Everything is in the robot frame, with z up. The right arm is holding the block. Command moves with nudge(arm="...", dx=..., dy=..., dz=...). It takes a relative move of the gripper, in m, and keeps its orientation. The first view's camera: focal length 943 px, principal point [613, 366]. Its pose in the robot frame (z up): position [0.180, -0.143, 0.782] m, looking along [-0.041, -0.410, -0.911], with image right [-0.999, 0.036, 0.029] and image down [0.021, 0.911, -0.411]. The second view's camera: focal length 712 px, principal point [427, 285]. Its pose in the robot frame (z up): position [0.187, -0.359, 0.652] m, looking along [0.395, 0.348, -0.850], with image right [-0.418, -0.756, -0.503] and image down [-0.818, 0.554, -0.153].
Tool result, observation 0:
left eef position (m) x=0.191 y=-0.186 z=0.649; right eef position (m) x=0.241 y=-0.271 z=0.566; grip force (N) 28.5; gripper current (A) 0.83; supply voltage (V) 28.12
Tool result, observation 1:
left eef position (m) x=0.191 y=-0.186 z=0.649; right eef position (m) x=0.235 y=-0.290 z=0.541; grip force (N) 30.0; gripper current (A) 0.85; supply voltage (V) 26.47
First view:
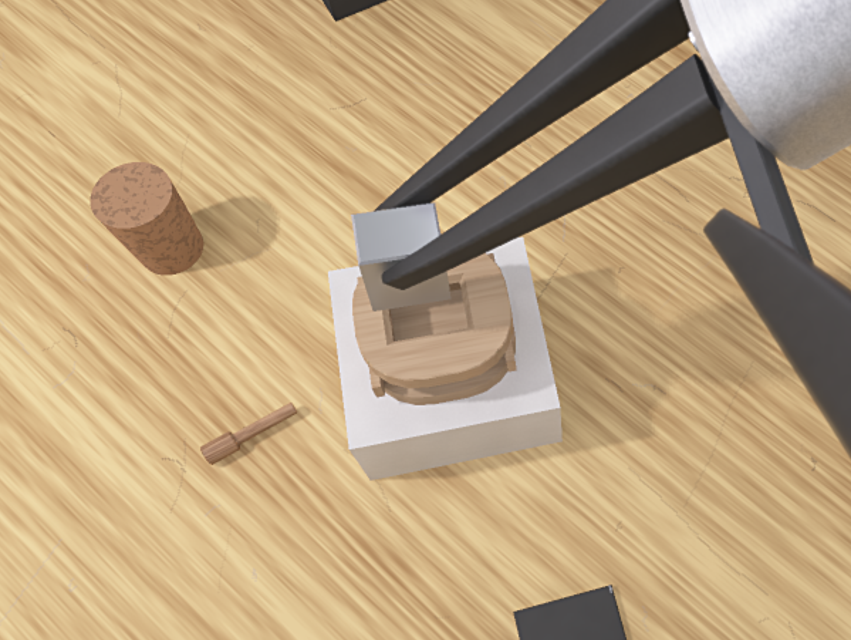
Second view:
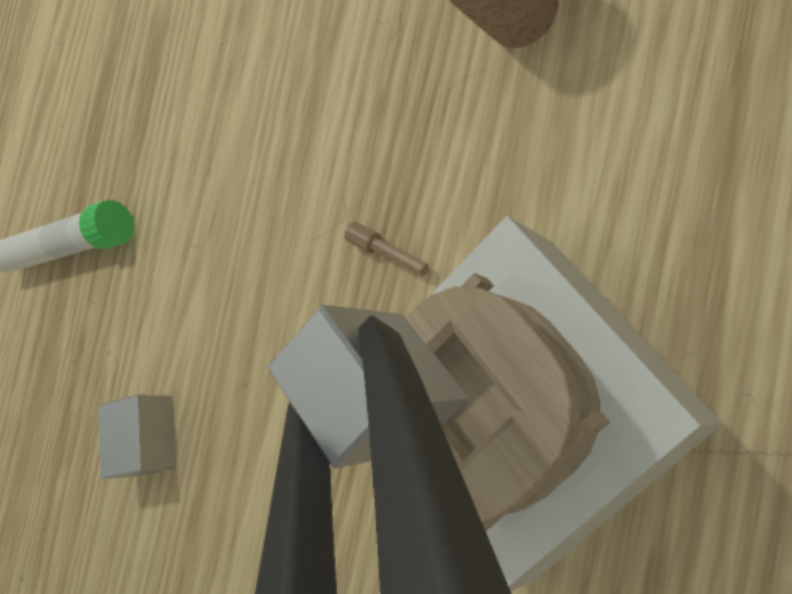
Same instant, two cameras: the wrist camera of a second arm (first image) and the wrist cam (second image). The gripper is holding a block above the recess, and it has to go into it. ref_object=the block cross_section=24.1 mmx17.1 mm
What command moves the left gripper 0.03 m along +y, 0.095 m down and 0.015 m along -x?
nudge(arm="left", dx=-0.015, dy=0.030, dz=-0.095)

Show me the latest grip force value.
30.0 N

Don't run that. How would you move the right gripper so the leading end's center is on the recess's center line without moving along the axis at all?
nudge(arm="right", dx=-0.003, dy=0.000, dz=0.000)

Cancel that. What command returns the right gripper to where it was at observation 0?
nudge(arm="right", dx=0.006, dy=0.019, dz=0.025)
